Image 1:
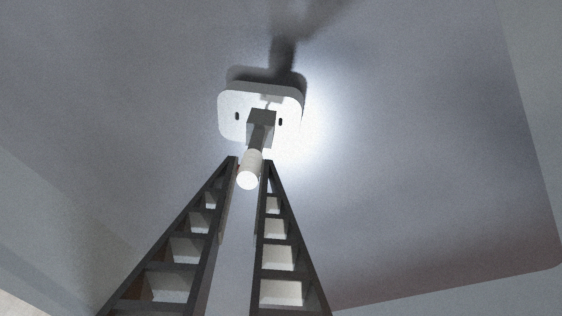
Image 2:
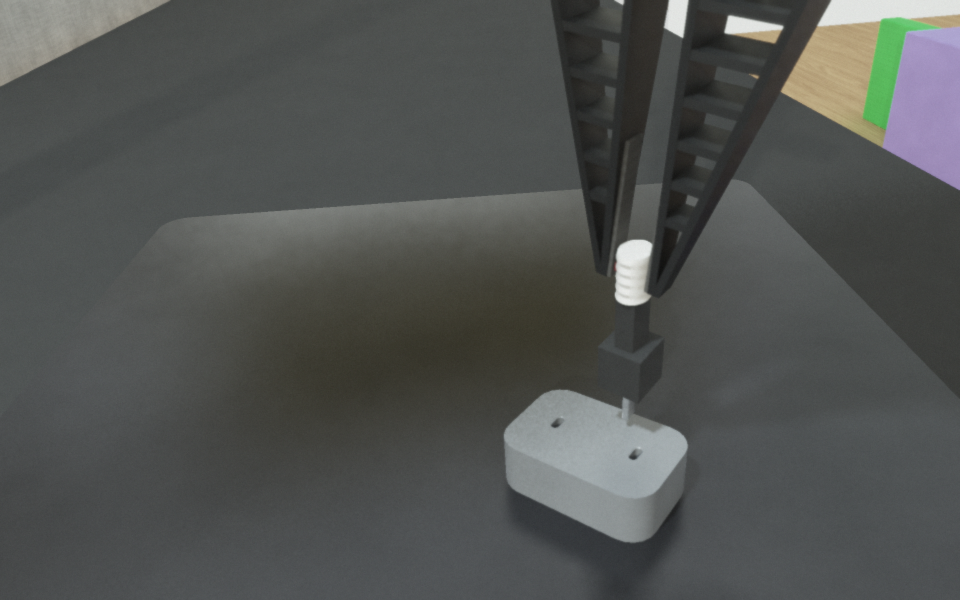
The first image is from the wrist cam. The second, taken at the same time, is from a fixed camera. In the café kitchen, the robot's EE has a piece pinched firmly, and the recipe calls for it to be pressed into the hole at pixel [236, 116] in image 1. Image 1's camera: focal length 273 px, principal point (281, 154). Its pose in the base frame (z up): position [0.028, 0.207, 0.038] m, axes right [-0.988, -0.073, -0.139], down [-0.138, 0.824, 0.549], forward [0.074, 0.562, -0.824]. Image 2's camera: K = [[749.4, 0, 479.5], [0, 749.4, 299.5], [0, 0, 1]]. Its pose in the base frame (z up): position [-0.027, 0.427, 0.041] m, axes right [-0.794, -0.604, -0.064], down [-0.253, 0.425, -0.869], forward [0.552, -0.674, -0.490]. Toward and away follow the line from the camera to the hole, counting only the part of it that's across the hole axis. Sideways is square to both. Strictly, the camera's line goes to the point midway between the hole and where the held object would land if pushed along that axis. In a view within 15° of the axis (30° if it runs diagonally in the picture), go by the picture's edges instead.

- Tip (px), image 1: (267, 107)
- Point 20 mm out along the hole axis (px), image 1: (226, 132)
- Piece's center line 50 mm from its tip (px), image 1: (250, 169)
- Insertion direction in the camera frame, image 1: [0.14, -0.55, 0.82]
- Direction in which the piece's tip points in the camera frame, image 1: [0.10, -0.63, 0.77]
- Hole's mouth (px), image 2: (557, 422)
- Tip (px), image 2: (628, 415)
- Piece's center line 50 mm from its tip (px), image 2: (634, 271)
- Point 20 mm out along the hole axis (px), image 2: (556, 366)
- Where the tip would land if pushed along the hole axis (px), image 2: (627, 425)
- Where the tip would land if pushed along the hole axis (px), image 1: (268, 104)

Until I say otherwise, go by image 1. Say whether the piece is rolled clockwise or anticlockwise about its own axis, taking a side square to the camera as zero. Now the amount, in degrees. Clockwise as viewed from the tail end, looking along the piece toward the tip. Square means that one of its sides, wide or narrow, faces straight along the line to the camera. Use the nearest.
Can't tell exactly from this view: somewhere between 15° clockwise and 17° anticlockwise. I'd look again from closer, or from another side.

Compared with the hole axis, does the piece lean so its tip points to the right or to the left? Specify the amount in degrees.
Left, 5°

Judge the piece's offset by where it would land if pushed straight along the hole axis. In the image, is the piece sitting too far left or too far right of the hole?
Right

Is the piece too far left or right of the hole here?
right

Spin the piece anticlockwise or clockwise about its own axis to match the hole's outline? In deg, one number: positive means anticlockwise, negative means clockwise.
2

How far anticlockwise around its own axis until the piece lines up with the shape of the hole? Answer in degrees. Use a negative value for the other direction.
2

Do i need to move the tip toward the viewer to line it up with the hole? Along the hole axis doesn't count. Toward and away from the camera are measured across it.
No

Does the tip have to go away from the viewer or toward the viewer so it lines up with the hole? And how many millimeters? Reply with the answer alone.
Away, 16.3 mm

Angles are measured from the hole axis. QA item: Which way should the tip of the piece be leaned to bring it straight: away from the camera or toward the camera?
The tip should be leaned 4° away from the camera.

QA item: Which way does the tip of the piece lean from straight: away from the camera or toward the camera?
The tip leans 4° toward the camera.
